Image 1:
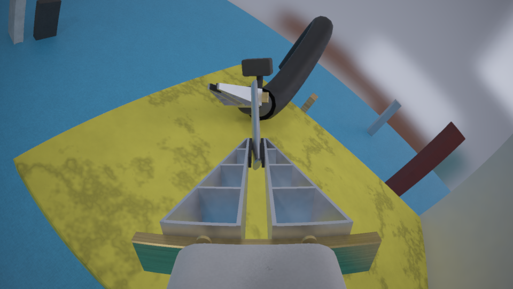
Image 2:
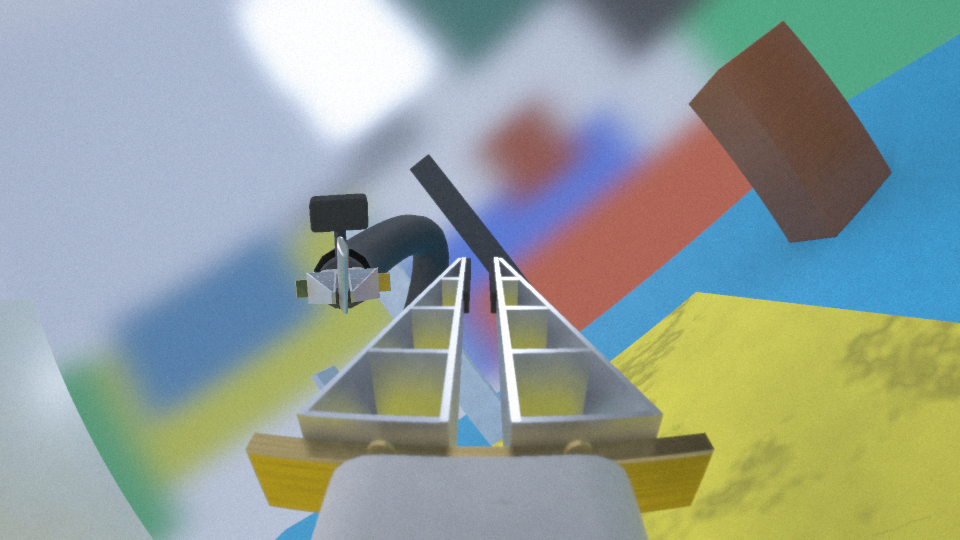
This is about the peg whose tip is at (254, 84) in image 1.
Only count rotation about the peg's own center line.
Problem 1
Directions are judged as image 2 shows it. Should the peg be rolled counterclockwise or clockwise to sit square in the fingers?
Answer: Clockwise
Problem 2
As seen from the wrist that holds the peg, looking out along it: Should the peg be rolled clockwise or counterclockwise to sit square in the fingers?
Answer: Counterclockwise
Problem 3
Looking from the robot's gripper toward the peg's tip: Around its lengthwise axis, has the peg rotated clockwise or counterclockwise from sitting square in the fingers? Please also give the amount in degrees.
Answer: Clockwise, 14 degrees
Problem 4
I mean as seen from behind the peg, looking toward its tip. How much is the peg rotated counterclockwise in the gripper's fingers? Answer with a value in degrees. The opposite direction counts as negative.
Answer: -14
